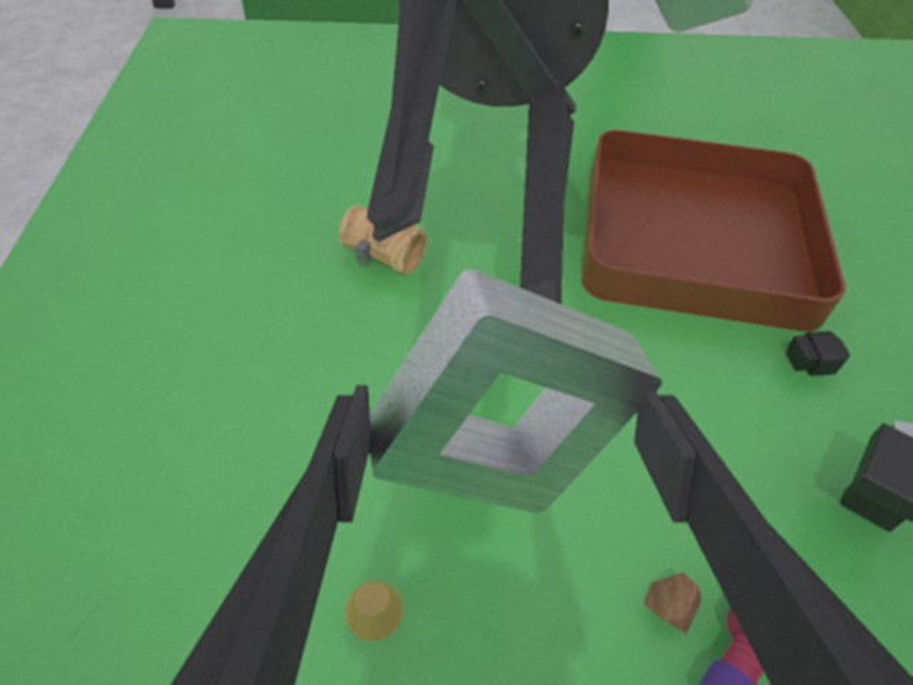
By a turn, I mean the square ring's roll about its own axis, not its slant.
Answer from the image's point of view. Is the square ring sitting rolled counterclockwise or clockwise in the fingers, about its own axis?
clockwise
